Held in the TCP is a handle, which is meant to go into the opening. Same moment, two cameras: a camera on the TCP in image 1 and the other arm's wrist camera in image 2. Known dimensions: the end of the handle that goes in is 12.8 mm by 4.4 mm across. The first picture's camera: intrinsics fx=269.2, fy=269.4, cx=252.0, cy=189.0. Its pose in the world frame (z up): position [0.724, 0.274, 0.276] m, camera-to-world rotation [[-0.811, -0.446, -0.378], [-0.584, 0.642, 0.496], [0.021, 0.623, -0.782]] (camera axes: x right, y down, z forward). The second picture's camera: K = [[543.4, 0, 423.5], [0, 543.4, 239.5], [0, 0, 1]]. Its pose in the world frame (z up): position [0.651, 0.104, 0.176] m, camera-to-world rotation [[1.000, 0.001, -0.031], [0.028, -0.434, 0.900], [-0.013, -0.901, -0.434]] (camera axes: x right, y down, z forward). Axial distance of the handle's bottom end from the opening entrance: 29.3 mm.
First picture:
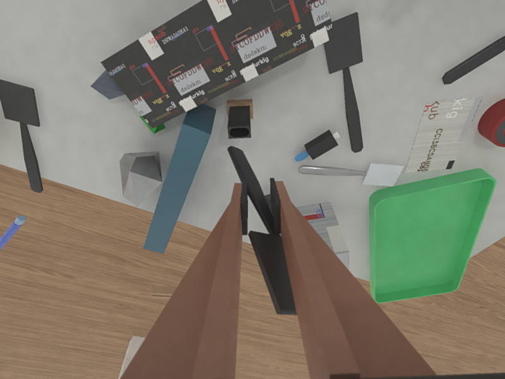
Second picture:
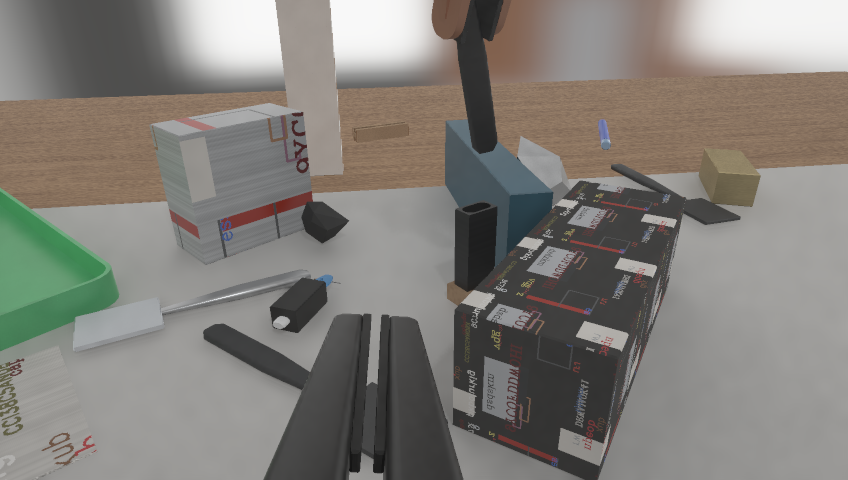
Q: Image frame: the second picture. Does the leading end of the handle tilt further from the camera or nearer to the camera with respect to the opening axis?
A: Further

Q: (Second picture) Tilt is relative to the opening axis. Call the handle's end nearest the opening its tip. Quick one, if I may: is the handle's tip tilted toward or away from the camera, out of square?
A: Away

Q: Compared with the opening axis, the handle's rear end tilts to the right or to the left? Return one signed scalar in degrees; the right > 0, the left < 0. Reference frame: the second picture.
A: -9

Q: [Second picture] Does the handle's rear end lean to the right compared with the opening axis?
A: No

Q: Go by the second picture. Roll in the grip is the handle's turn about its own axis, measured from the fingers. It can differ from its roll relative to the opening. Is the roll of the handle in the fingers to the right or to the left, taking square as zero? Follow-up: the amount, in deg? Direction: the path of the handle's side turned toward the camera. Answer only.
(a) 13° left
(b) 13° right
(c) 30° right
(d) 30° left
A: d

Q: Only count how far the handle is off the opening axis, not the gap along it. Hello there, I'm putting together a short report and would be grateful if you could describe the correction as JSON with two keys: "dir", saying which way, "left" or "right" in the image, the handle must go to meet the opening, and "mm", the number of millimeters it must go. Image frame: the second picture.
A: {"dir": "left", "mm": 3.7}

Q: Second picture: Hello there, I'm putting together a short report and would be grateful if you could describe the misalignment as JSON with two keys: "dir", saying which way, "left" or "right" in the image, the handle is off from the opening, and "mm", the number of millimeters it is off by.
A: {"dir": "right", "mm": 3.7}

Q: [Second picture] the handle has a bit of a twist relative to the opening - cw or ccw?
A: cw

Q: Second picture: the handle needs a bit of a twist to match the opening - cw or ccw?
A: ccw
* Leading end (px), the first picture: [234, 148]
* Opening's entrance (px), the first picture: [239, 132]
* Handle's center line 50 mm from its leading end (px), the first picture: [251, 185]
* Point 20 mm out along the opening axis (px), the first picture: [238, 144]
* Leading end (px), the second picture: [485, 151]
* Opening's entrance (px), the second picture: [476, 207]
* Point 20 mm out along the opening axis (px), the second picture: [477, 169]
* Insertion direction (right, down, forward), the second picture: [0.01, 0.90, 0.43]
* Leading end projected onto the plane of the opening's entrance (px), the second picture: [483, 207]
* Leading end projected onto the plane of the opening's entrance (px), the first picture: [235, 130]
